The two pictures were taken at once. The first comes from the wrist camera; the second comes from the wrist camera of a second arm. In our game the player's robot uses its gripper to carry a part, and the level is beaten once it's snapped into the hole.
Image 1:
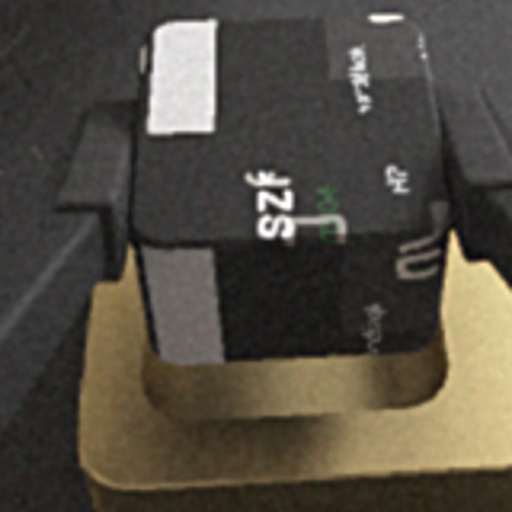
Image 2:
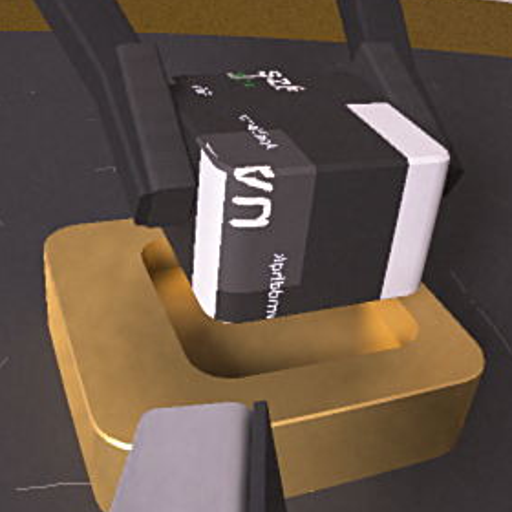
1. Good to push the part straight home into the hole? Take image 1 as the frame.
Yes. It's lined up and straight, so slide it straight in.
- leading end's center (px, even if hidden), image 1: (290, 241)
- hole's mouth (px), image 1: (291, 280)
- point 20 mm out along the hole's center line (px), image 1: (289, 209)
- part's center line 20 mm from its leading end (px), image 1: (288, 163)
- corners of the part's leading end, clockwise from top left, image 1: (165, 148), (405, 138), (437, 350), (152, 364)
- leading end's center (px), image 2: (281, 247)
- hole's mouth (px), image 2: (274, 288)
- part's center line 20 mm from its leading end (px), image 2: (292, 161)
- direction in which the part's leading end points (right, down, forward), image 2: [-0.10, 0.85, 0.52]
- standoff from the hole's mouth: 10.8 mm
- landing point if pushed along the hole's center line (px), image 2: (275, 289)
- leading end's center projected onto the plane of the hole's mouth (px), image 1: (291, 278)
